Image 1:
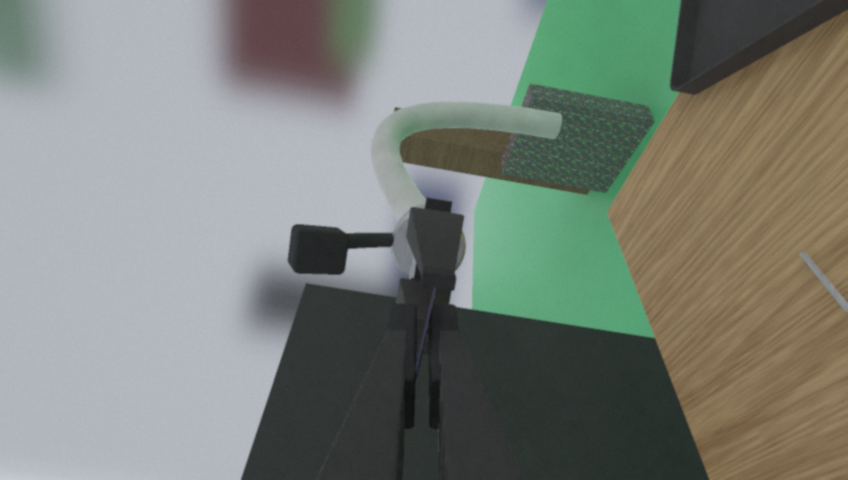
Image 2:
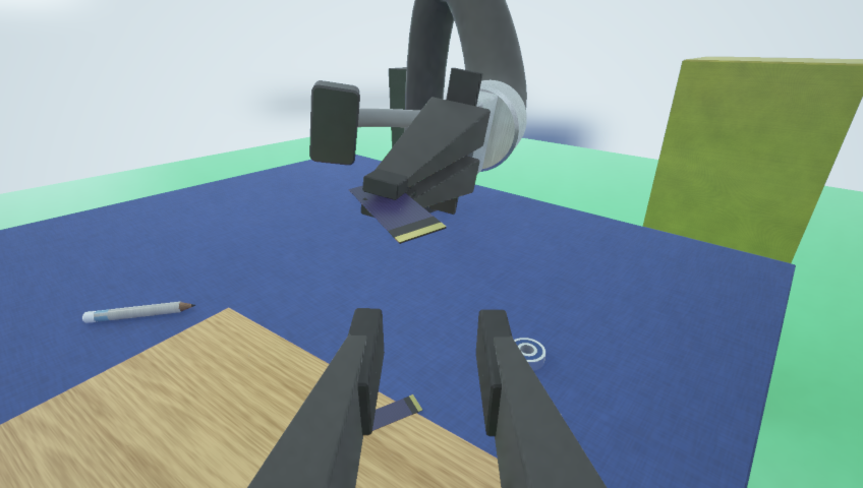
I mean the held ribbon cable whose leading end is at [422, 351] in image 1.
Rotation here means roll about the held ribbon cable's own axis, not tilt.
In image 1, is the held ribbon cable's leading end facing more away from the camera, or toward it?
Away

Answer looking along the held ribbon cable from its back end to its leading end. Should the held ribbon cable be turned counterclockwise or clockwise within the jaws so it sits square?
Counterclockwise
